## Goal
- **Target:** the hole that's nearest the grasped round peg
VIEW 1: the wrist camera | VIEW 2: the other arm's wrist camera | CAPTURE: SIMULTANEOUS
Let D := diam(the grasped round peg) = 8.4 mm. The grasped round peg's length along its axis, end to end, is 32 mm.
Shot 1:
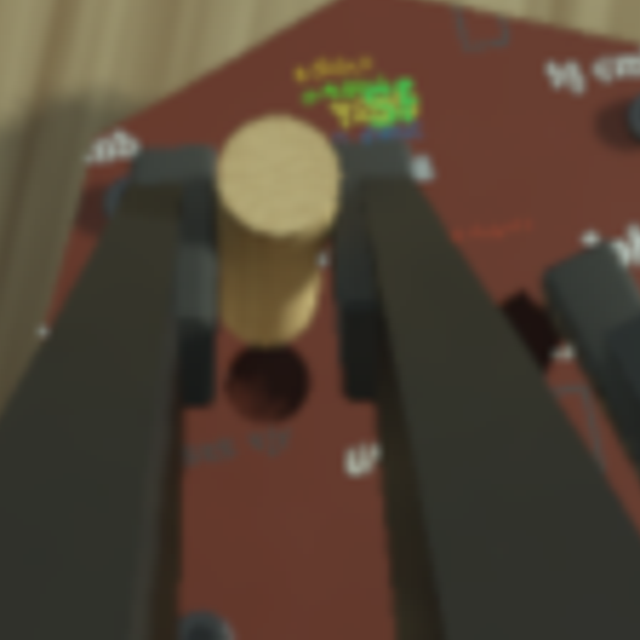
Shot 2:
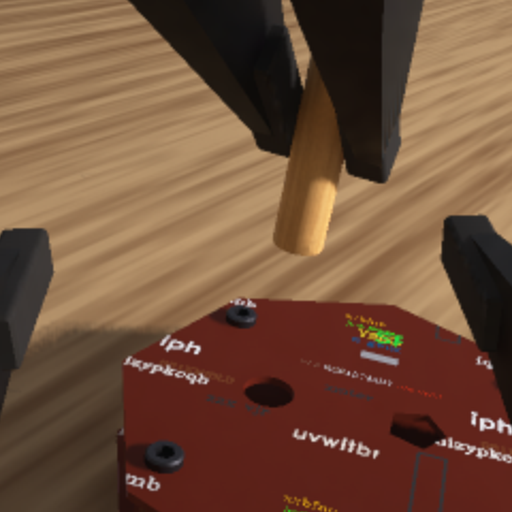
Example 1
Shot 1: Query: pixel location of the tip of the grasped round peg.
(265, 298)
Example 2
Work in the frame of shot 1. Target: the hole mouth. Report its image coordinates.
(267, 381)
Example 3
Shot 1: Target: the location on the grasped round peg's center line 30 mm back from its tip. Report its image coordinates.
(277, 185)
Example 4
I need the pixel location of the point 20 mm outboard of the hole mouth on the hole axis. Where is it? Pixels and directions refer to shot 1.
(264, 333)
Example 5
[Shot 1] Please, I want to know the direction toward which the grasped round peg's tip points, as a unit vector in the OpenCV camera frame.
[-0.08, 0.27, 0.96]
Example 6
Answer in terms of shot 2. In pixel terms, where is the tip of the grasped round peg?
(297, 243)
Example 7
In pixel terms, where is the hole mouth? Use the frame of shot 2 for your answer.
(268, 391)
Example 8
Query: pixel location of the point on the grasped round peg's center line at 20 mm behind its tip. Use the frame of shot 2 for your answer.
(323, 128)
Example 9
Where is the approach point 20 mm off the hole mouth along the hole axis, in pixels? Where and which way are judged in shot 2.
(285, 294)
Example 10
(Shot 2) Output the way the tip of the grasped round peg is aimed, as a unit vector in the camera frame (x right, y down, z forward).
[-0.20, 0.84, 0.50]
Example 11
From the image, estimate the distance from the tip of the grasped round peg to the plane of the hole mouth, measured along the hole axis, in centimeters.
2.96 cm
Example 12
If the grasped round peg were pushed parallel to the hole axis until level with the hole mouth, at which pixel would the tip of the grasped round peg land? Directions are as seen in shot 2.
(271, 390)
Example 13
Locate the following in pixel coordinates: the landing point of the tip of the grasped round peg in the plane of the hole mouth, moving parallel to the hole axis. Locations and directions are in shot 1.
(269, 374)
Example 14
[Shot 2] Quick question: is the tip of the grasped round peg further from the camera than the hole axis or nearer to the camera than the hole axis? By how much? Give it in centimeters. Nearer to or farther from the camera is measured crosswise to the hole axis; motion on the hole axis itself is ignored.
Further, 0.06 cm
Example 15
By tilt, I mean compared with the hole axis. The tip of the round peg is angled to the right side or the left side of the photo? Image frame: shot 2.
It is angled to the left side.
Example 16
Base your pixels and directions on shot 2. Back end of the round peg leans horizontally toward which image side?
Right
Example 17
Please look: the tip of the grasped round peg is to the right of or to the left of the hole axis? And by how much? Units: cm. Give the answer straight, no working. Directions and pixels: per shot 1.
Right, 0.02 cm
